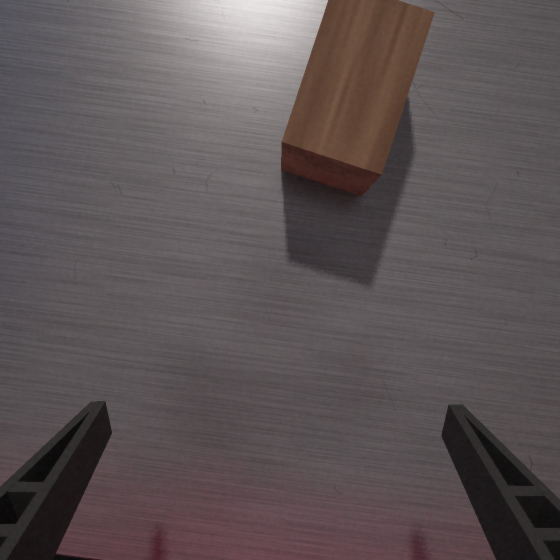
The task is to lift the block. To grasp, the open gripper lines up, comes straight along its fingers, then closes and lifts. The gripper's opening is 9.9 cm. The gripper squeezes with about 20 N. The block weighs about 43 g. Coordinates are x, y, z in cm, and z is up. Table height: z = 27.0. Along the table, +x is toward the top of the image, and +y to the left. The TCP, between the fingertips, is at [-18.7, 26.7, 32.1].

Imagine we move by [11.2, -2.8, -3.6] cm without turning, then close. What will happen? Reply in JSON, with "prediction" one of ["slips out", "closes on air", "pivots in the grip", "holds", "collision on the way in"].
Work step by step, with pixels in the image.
Open fingertips: [221, 98] and [475, 101]
Their height above the table: 1.5 cm
Way in: clear.
The fingers overlap it by 2.3 cm from their tips.
Width at the pads: 4.3 cm
Once gripped, the pads press on it head-on.
Weight: about 43 g
Center of mass: [349, 99]
The pads can hold that.
Answer: {"prediction": "holds"}

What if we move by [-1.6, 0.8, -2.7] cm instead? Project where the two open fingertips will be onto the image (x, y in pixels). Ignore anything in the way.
[117, 436] and [391, 439]

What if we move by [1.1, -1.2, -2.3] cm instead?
[169, 364] and [450, 367]
